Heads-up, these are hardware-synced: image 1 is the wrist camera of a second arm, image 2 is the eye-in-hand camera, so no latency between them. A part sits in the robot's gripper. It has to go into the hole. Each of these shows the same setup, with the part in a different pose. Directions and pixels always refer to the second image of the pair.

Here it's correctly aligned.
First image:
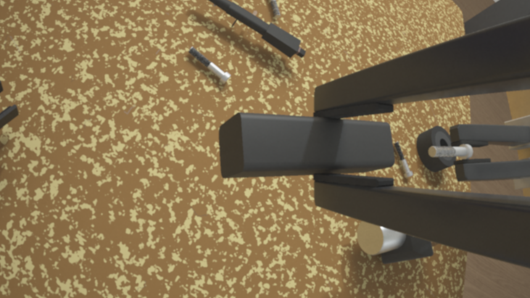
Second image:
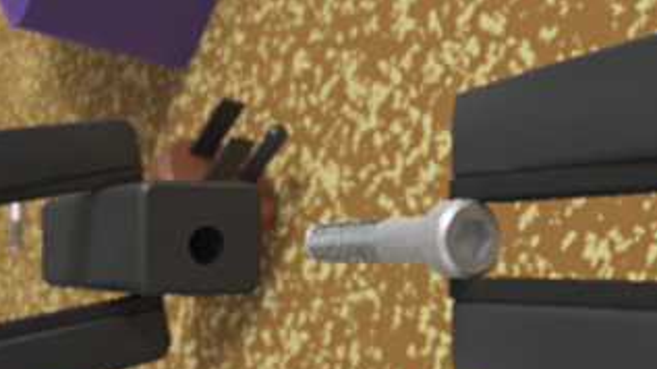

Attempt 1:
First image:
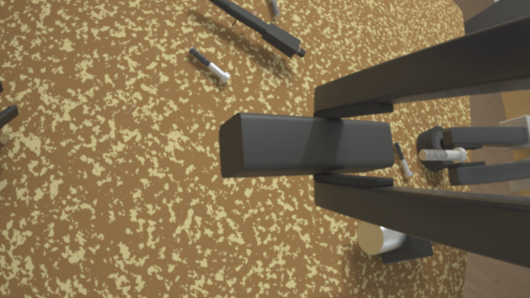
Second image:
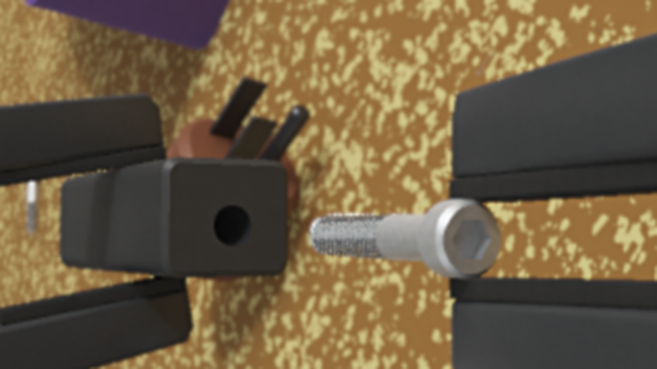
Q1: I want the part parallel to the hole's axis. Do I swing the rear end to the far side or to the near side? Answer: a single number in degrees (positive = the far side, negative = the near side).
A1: +1
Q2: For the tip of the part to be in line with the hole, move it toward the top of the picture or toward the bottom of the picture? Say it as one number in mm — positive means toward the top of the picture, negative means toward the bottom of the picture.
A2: +1
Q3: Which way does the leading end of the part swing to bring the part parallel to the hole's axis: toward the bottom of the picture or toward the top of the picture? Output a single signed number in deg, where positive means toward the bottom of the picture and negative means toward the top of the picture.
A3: +1
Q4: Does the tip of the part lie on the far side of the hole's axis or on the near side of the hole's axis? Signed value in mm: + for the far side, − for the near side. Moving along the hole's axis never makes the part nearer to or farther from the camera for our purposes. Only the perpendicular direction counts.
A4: 0
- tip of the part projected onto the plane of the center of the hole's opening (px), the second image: (233, 236)
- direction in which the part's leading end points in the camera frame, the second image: [-0.50, -0.03, 0.86]
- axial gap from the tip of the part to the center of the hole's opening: 24 mm
